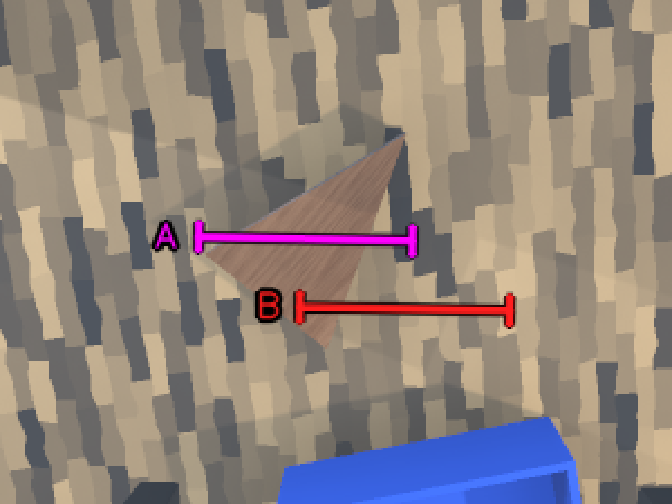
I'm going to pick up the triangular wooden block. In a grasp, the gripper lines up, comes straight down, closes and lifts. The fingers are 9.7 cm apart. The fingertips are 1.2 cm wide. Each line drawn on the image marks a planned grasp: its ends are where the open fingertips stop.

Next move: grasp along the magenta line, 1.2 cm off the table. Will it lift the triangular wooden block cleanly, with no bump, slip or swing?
Yes.
